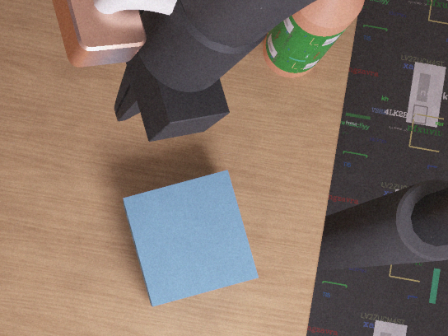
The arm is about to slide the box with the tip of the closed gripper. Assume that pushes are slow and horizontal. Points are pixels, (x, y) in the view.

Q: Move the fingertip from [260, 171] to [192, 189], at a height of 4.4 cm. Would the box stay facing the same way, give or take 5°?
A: No.
